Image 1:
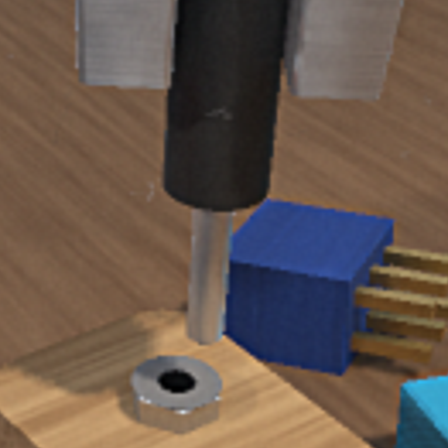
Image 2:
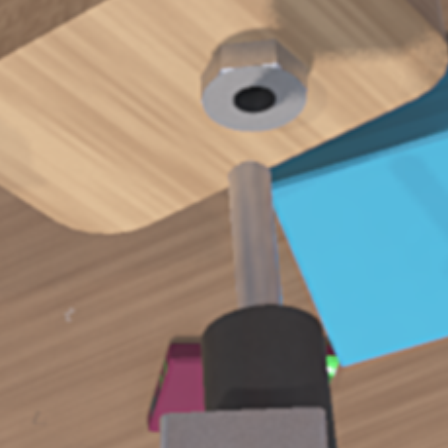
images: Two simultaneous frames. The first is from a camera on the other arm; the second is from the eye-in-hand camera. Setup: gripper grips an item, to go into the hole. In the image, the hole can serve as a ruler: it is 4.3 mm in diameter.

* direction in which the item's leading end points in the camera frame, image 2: [-0.10, -0.73, 0.68]
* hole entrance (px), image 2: [254, 99]
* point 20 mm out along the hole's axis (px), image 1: [189, 222]

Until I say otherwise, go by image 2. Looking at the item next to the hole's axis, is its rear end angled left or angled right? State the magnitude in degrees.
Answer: 1.6° right
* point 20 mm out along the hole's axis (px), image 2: [264, 278]
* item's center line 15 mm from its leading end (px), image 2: [260, 307]
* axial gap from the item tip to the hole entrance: 6.5 mm

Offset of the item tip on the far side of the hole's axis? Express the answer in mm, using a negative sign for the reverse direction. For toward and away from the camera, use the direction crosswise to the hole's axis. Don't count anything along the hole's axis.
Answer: 2.4
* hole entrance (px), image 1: [176, 381]
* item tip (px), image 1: [204, 338]
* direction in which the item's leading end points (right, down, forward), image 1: [-0.06, 0.75, 0.65]
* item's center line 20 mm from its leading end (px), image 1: [217, 167]
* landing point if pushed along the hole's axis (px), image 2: [246, 115]
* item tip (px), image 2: [248, 169]
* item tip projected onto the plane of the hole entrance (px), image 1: [199, 387]

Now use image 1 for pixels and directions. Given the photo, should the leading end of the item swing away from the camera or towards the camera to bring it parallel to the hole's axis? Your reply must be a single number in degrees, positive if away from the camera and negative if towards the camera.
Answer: 1.5

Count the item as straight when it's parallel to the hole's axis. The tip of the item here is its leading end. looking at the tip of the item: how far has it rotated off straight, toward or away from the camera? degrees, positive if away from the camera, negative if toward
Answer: -1.5°

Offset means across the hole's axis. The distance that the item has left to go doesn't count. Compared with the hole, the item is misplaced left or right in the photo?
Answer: Right

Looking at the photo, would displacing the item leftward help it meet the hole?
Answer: Yes
